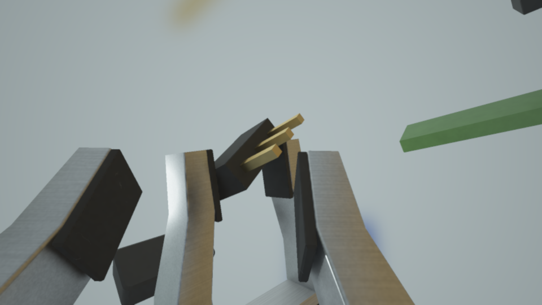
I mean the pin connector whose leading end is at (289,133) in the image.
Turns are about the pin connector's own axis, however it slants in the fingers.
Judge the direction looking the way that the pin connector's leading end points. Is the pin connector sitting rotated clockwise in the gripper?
Yes
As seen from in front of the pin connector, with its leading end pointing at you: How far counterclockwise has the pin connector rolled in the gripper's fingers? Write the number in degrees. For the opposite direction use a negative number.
+31
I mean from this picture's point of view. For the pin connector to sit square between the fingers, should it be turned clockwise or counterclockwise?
Clockwise
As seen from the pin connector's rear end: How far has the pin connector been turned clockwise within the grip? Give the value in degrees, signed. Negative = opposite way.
+31
